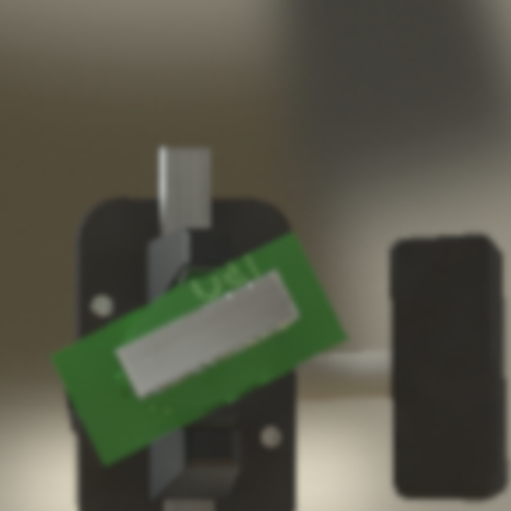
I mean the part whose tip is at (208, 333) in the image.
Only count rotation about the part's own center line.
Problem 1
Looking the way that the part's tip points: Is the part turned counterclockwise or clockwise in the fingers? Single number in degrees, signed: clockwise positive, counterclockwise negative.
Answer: 27
